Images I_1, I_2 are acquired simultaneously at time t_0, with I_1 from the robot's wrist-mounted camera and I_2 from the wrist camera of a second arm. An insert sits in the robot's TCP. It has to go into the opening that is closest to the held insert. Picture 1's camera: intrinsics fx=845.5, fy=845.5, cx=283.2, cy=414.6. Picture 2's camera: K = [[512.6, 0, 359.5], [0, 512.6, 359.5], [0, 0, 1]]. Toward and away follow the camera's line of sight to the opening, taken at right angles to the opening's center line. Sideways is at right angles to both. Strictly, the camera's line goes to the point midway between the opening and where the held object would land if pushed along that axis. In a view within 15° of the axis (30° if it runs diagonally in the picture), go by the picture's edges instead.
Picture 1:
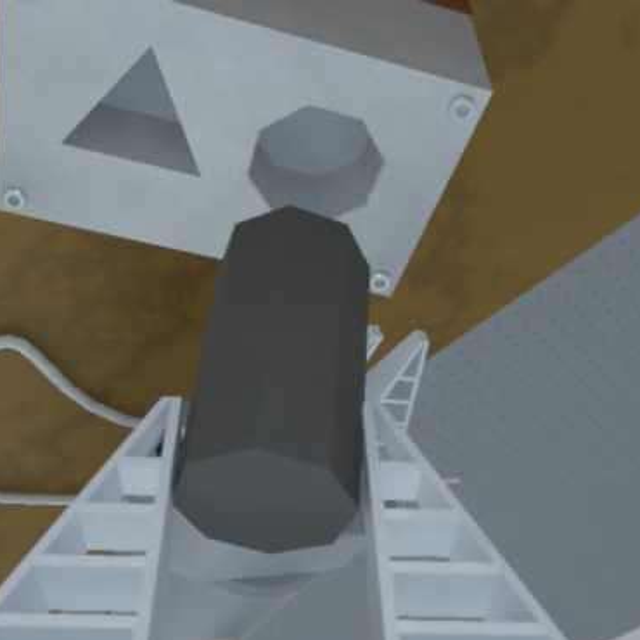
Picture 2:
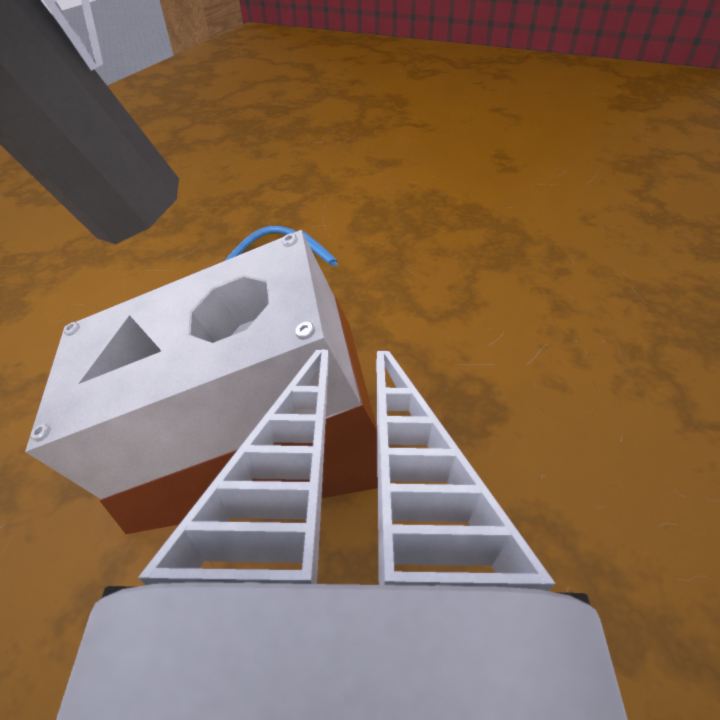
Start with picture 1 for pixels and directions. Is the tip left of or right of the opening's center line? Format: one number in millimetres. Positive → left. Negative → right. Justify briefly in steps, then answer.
Tip at [294, 267], opening at [315, 169]
Gap along the axis ≈ 45.6 mm
Pushed straight in, it lands at [294, 148]
Its miss has a component of 20.9 px left
Scale that way ≈ 3.98 px/mm
Offset = 20.9 / 3.98 = 5.3 mm
Answer: 5.3

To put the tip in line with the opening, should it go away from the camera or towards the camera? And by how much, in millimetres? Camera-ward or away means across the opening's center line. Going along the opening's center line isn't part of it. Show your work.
Picture 1: tip at [294, 267], opening at [315, 169]
Picture 2: tip at [138, 208], opening at [228, 307]
Let g be the gap along the axis, d the offset away from picture 1's camera, and s the offset to the right in picture 1
s ≈ -5.3 mm
In picture 1 it looks 19.9 mm out along the axis: 0.55 g + 0.84 d + 0.02 s = 19.9
In picture 2 it looks 41.4 mm out along the axis: 0.83 g - 0.55 d - 0.03 s = 41.4
Solving: g = 45.7 mm, d = -6.1 mm
Answer: Away, 6.1 mm

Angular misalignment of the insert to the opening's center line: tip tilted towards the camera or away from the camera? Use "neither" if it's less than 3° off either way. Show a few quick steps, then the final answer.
If it were straight, the insert would be seen about 40° from end-on
It's seen about 41° from end-on
Its tail end leans 41 - 40 = 1° away from the camera, so its tip points towards the camera
Answer: neither

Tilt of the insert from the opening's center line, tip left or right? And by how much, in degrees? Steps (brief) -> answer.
Tip at [294, 267]
50 mm back along its center line: [269, 455]
If it were straight, that would be at [294, 451]
The difference has a component of 25.1 px left
At about 5.68 px/mm, that's 25.1 / 5.68 = 4.4 mm
Its tail end leans asin(4.4 / 50) = 5° that way, so its tip points right
Answer: Right, 5°
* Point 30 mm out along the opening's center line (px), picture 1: [317, 243]
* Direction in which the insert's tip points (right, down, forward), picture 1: [0.09, -0.78, 0.62]
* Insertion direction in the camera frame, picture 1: [0.01, -0.76, 0.65]
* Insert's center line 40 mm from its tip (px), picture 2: [33, 91]
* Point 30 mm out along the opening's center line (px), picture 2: [184, 245]
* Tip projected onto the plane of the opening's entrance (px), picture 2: [212, 306]

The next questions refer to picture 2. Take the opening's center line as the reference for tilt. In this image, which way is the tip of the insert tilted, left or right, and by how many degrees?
Right, 5 degrees

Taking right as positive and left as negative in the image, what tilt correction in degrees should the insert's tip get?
-5°
